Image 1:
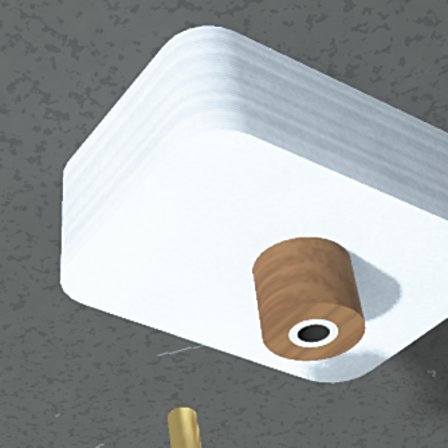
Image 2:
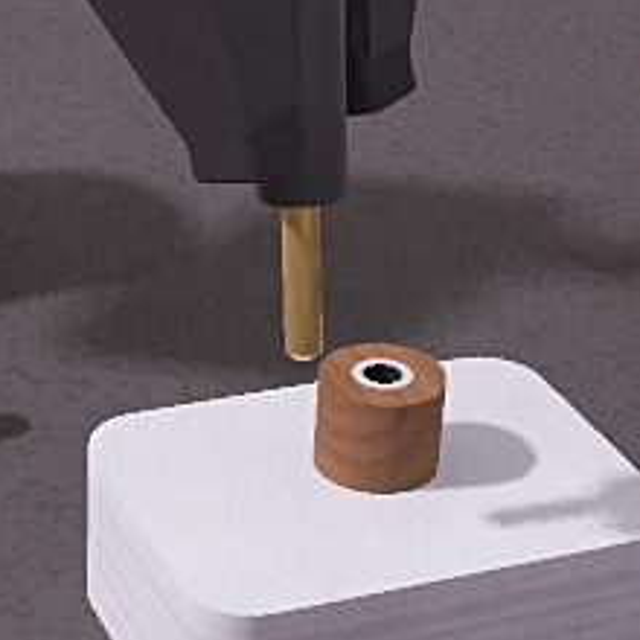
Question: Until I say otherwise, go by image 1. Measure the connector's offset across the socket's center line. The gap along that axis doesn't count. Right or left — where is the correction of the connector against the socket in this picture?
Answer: Right
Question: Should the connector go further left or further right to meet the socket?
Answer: right
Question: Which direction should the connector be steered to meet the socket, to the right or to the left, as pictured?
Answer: It should be steered to the right.
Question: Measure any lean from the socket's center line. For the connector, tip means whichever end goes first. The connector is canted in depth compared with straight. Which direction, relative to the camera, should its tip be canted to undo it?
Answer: Toward the camera
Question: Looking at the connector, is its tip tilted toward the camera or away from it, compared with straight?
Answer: away
